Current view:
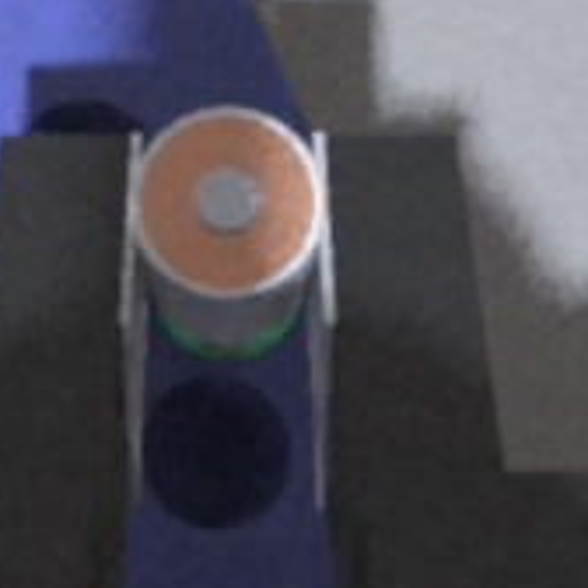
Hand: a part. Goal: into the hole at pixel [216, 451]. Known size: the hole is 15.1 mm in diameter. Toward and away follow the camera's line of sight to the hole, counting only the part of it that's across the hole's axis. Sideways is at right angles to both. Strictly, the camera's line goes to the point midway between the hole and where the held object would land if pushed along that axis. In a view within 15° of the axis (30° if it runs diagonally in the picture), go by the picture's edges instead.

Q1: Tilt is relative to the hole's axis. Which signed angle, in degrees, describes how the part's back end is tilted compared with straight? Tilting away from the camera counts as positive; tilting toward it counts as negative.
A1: -13.6°
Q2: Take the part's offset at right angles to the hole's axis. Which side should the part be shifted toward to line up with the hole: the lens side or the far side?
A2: the lens side
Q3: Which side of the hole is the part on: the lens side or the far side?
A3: the far side
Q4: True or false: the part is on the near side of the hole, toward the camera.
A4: False
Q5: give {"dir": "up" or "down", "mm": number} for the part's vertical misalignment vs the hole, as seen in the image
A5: {"dir": "up", "mm": 14.1}
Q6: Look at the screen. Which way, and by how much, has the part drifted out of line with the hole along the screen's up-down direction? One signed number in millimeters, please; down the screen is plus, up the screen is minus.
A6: -14.1 mm
